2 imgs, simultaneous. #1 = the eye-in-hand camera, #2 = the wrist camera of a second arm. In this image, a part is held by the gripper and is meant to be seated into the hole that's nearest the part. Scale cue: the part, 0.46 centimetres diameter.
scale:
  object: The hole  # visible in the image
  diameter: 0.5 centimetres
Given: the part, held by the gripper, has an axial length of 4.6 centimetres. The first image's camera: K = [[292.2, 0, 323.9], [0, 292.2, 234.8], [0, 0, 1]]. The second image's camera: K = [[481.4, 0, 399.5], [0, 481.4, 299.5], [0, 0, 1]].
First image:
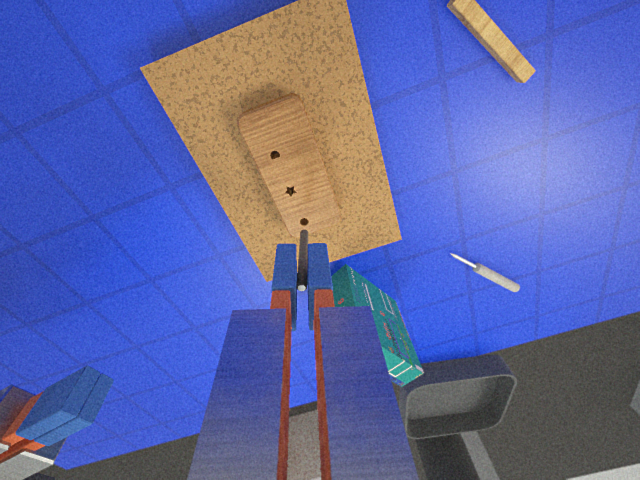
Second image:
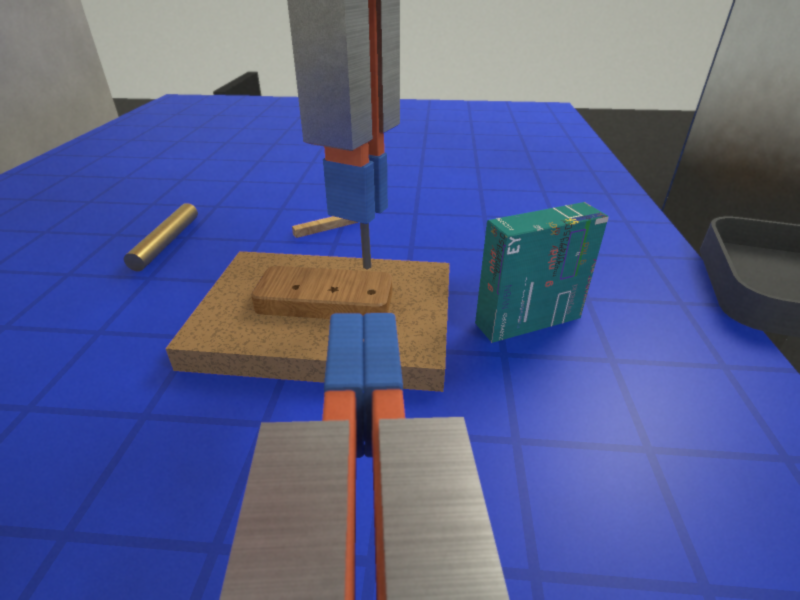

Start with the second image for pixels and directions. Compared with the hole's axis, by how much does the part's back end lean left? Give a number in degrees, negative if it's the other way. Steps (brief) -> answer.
Tip at (367, 267)
20 mm back along its center line: (365, 235)
If it were straight, that would be at (365, 234)
The difference has a component of 0.6 px left
At about 1.94 px/mm, that's 0.6 / 1.94 = 0.3 mm
Its back end leans asin(0.3 / 20) = 1° that way, so its tip points right
So: 1
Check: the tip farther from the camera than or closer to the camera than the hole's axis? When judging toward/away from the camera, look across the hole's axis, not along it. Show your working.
The second image: tip at (367, 267), hole at (371, 291)
The first image: tip at (304, 232), hole at (304, 222)
Let g be the gap along the axis, d the offset away from the second image's camera, and s the offset to the right in the second image
s ≈ -1.7 mm
In the second image it looks 13.2 mm out along the axis: 0.83 g + 0.56 d = 13.2
In the first image it looks 0.0 mm across the axis (right is positive): 0.87 d + 0.5 s = 0.0
Solving: g = 15.2 mm, d = 1.0 mm
So: Farther
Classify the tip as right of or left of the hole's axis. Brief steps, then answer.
Tip at (367, 267), hole at (371, 291)
Gap along the axis ≈ 15.3 mm
Pushed straight in, it lands at (368, 290)
Its miss has a component of 3.0 px left
Scale that way ≈ 1.79 px/mm
Offset = 3.0 / 1.79 = 1.7 mm
So: Left
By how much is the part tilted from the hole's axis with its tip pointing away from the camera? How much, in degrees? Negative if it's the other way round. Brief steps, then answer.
If it were straight, the part would be seen about 59° from end-on
It's seen about 57° from end-on
Its back end leans 59 - 57 = 2° closer to the camera, so its tip points farther from the camera
So: 2
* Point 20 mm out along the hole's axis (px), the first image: (304, 239)
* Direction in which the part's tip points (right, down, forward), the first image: [-0.03, -0.52, 0.85]
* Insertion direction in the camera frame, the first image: [-0.07, -0.52, 0.85]
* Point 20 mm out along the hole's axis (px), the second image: (370, 260)
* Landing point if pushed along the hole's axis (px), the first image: (304, 219)
